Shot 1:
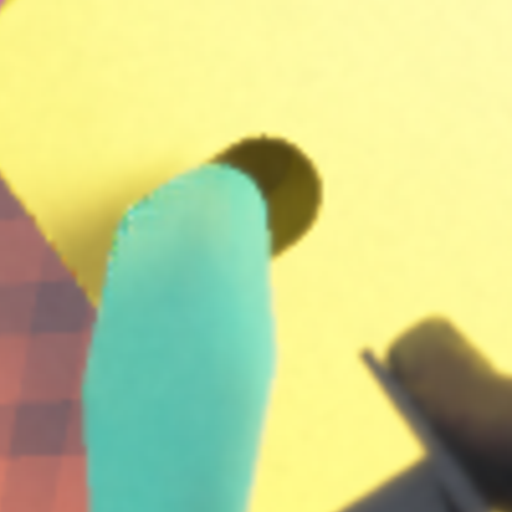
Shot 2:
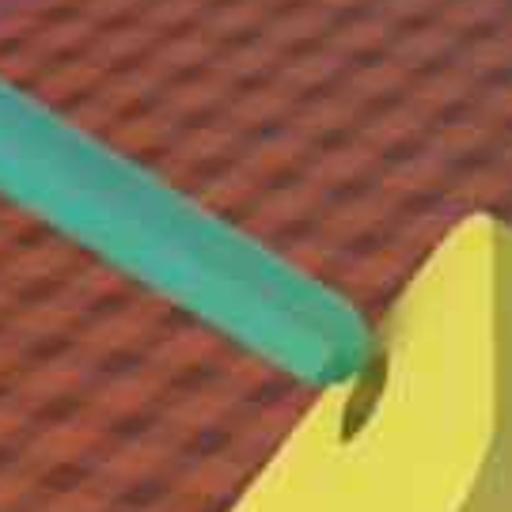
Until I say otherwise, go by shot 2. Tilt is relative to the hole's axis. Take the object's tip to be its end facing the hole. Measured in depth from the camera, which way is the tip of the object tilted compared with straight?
Toward the camera

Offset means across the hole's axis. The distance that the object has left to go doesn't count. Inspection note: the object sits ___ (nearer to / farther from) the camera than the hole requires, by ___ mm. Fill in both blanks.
Farther from, 3.0 mm

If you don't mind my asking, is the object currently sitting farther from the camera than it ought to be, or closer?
farther

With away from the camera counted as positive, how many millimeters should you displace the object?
-3.0 mm

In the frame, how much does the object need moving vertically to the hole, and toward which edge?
3.4 mm, toward the bottom edge

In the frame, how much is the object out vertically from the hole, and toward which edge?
3.4 mm, toward the top edge
